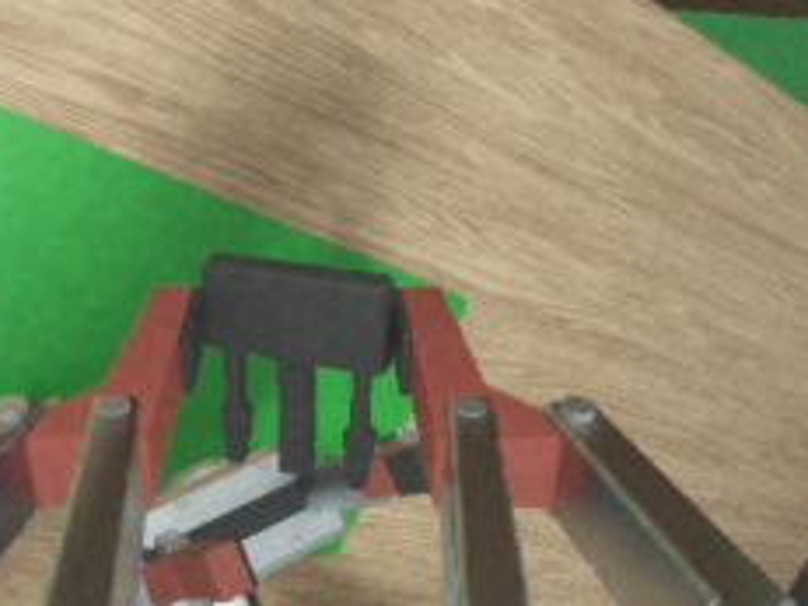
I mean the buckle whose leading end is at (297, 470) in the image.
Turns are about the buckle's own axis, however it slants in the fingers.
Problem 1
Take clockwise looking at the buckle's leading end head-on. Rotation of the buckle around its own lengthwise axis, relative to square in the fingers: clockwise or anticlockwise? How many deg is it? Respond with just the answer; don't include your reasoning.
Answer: anticlockwise, 18 degrees

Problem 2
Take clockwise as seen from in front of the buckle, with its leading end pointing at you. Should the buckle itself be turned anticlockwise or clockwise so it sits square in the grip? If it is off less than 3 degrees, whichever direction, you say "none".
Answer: clockwise

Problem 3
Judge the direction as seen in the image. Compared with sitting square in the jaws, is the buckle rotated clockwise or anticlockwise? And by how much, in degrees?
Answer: clockwise, 18 degrees

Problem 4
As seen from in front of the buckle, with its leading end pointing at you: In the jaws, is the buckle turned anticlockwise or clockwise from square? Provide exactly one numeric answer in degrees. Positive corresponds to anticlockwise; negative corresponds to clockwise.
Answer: 18
